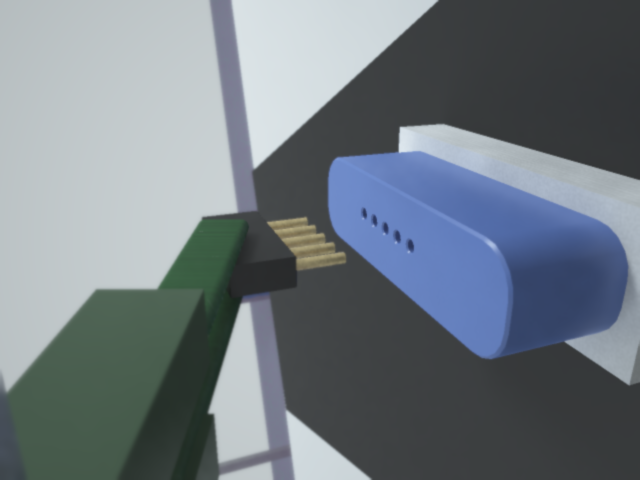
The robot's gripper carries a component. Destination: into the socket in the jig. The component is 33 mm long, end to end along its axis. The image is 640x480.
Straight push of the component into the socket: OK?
Yes. It's lined up and straight, so push it straight in.
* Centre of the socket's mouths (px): [385, 228]
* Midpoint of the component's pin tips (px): [323, 238]
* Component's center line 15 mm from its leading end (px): [276, 245]
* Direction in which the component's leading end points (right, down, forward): [0.93, -0.13, 0.34]
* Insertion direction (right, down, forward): [0.93, -0.13, 0.34]
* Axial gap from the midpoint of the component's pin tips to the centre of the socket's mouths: 21 mm
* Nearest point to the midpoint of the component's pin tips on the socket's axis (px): [323, 237]
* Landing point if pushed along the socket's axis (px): [384, 230]
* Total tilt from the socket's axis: 0 deg
